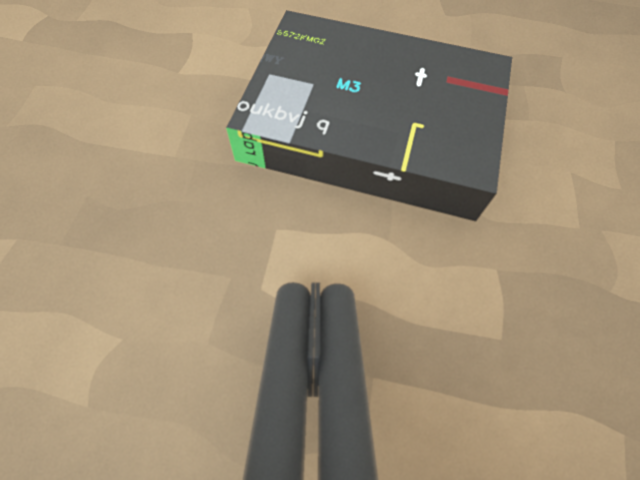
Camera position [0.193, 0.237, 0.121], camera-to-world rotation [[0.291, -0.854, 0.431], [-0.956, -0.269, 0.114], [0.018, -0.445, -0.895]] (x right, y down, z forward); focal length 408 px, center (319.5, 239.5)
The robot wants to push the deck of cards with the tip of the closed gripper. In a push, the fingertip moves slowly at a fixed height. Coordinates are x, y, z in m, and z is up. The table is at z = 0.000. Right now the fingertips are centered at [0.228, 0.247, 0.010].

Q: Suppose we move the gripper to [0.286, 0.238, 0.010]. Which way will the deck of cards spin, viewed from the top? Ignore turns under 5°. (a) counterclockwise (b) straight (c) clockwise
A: a

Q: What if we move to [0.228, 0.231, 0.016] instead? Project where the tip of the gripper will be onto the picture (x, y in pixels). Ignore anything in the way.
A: [371, 309]
